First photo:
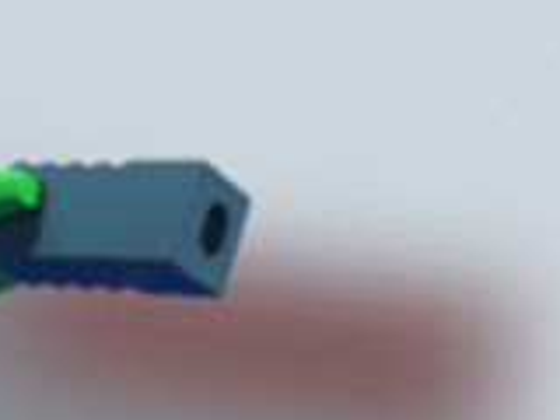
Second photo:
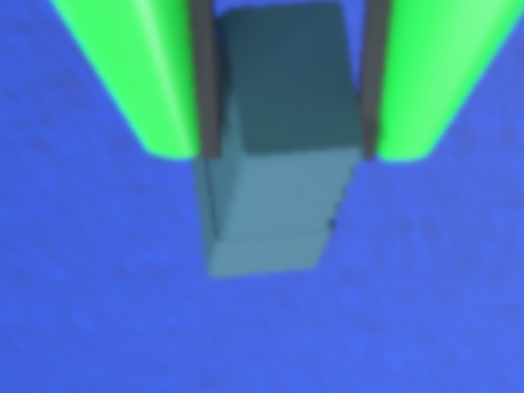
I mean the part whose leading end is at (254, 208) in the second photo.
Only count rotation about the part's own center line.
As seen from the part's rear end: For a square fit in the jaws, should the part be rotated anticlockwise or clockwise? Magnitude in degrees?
Clockwise, 8 degrees

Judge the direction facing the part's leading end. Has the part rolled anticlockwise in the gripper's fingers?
No

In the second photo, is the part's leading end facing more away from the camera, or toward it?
Away
